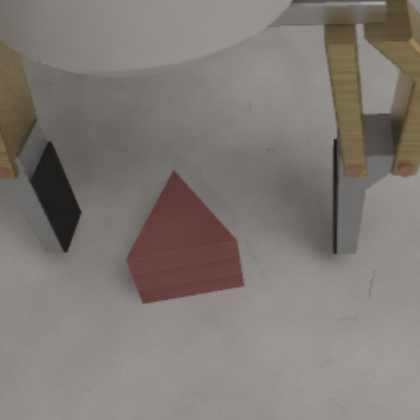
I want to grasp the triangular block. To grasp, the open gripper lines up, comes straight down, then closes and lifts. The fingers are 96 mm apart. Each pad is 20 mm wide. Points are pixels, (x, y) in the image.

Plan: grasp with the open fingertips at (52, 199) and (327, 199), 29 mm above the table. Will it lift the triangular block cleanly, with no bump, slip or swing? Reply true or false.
false
